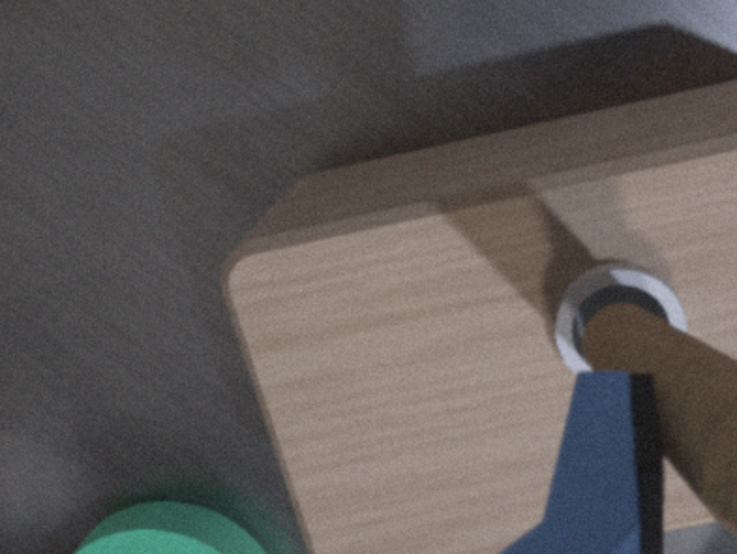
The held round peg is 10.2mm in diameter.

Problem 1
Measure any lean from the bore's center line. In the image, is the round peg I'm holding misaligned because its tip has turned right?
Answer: No
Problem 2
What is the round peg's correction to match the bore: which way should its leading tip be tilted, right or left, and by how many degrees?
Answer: Right, 8 degrees
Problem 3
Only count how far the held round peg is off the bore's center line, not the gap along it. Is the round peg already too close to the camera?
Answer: No
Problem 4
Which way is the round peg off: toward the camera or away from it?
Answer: Away from the camera, 1 mm.
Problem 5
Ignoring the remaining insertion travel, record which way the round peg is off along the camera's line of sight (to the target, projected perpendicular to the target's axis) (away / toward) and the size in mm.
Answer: Away, 1 mm
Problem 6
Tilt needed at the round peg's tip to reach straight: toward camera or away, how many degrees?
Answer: Toward, 16°
